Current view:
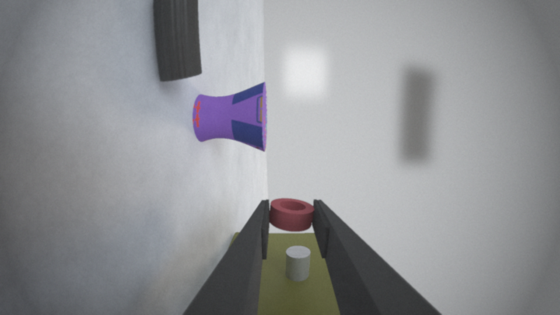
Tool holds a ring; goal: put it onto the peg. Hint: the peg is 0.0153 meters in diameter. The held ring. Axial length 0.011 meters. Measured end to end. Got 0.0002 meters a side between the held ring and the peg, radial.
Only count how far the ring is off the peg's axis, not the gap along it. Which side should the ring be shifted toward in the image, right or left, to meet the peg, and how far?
Right, 5.7 mm
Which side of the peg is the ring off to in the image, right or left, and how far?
Left, 5.7 mm
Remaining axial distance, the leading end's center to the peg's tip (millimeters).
19.9 mm
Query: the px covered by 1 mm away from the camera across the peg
0.8
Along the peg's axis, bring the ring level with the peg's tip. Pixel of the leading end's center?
(289, 250)
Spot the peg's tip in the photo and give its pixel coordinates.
(298, 251)
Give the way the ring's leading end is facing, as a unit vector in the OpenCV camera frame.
[-0.12, 0.98, 0.13]
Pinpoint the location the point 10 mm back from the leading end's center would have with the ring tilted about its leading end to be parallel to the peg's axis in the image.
(290, 206)
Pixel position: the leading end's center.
(290, 222)
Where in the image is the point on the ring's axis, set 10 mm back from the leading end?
(292, 206)
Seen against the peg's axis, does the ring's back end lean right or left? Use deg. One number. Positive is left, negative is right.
-6.8
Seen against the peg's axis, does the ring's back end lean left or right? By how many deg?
Right, 6.8°
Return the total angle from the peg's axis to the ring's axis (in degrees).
6.8°
